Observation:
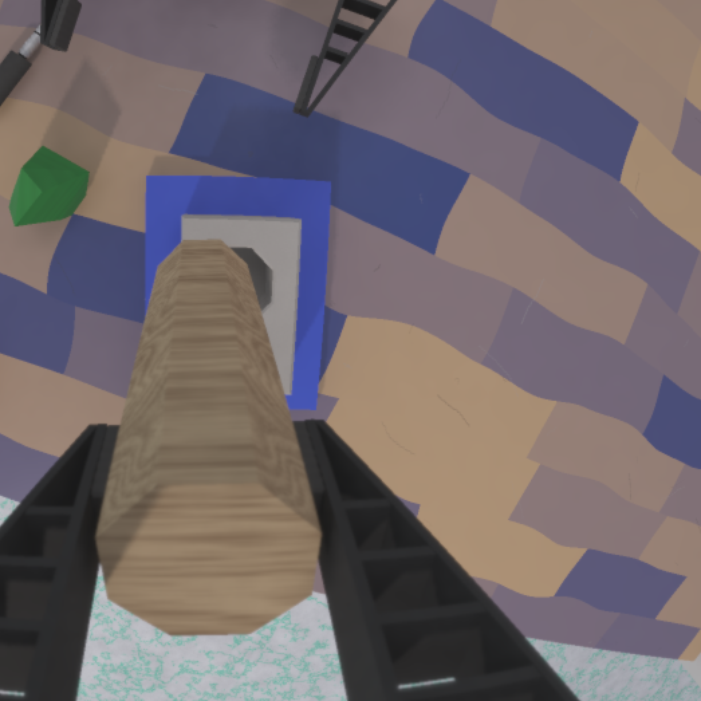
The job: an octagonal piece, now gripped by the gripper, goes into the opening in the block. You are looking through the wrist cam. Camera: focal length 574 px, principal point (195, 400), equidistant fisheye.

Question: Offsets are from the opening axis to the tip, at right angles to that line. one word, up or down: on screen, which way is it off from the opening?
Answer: up
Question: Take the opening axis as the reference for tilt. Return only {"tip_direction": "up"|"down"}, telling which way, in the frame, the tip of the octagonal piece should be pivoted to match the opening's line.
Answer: {"tip_direction": "down"}
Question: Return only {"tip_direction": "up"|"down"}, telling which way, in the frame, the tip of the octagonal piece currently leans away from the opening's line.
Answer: {"tip_direction": "up"}
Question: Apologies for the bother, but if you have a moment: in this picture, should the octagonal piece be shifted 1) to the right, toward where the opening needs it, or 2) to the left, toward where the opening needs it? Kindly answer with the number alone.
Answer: 1
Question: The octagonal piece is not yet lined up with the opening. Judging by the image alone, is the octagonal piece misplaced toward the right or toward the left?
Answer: Toward the left
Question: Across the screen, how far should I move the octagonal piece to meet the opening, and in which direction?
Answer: 12 mm to the right
